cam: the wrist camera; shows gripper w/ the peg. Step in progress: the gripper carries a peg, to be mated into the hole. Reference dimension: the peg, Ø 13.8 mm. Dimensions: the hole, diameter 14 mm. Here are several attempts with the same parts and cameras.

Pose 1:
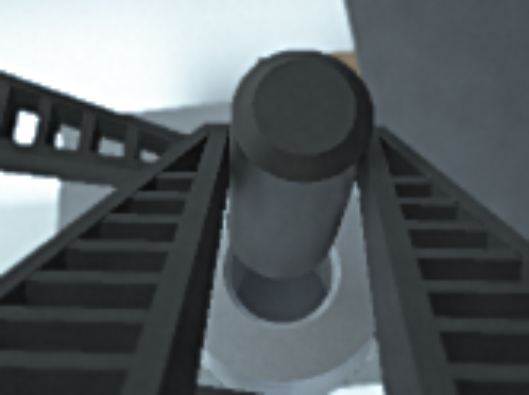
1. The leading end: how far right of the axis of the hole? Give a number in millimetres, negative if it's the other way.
0
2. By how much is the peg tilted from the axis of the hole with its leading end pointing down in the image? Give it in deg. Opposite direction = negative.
0
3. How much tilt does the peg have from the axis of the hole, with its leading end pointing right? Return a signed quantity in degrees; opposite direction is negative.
-3
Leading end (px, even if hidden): (280, 229)
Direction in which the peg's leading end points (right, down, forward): [-0.02, 0.41, 0.91]

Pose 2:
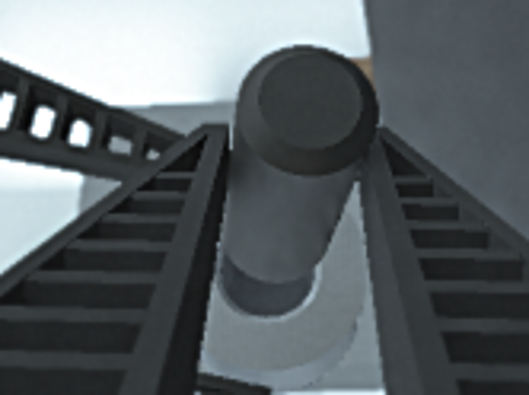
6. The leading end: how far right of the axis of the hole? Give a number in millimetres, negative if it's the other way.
1
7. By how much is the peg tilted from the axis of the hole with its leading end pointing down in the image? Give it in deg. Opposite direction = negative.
2
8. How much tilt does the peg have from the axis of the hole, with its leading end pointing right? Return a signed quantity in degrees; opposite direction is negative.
-5
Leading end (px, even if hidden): (274, 233)
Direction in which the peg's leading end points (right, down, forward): [-0.06, 0.43, 0.90]

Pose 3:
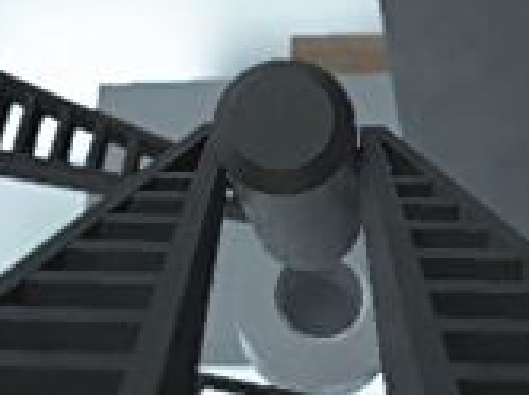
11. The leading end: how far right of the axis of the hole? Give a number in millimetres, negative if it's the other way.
-3
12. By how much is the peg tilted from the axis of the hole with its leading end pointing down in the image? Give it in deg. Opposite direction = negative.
-2
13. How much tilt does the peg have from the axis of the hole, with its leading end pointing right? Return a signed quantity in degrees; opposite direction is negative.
5
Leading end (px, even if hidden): (308, 219)
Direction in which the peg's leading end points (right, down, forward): [0.11, 0.35, 0.93]

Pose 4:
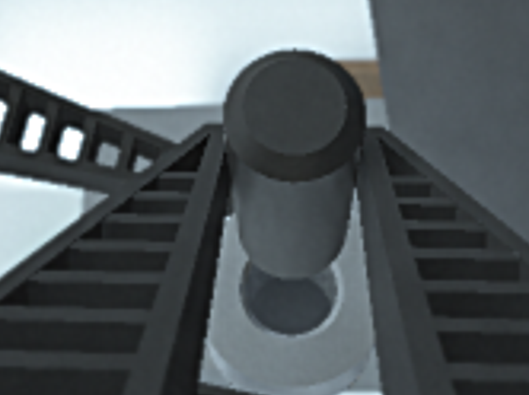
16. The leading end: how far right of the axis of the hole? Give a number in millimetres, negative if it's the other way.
0
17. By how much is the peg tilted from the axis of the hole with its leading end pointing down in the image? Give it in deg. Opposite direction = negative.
0
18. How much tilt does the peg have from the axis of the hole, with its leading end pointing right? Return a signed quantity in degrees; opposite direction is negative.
0
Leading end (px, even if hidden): (292, 229)
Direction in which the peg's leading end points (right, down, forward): [0.03, 0.41, 0.91]

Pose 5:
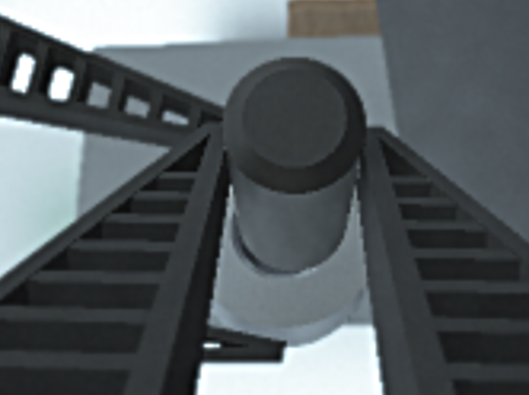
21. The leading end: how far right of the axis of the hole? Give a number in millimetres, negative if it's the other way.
1
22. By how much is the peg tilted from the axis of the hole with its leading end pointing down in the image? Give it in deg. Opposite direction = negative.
0
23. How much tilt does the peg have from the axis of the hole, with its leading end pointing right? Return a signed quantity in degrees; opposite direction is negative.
0
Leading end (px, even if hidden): (292, 220)
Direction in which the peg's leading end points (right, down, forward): [0.03, 0.36, 0.93]

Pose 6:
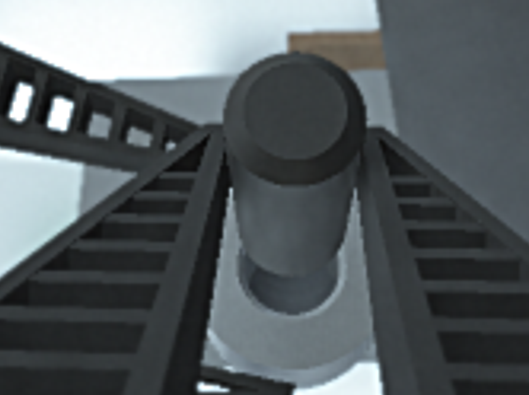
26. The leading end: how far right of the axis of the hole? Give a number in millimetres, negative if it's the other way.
0
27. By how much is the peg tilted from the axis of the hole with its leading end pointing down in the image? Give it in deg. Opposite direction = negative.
0
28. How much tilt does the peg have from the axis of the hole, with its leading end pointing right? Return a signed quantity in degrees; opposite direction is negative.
0
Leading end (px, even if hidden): (291, 226)
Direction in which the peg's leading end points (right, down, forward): [0.03, 0.39, 0.92]
